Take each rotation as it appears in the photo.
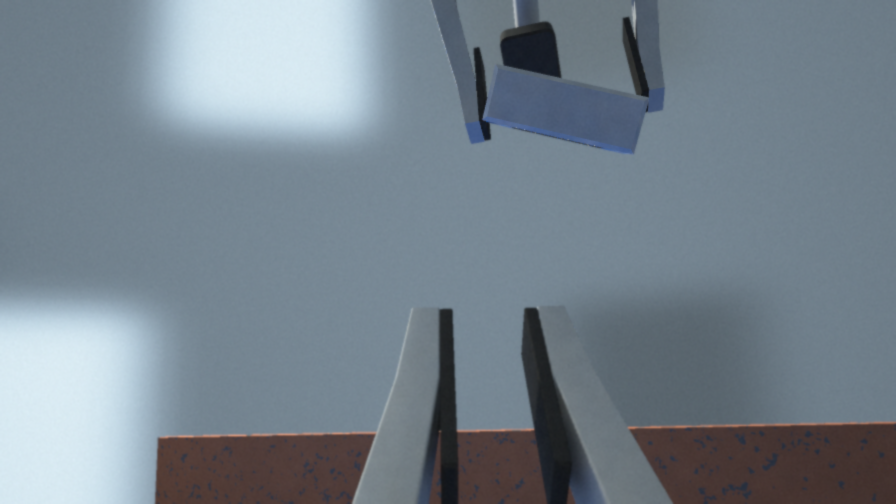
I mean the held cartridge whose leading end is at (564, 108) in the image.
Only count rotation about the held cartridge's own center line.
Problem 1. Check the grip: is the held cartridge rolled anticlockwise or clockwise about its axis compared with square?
Clockwise
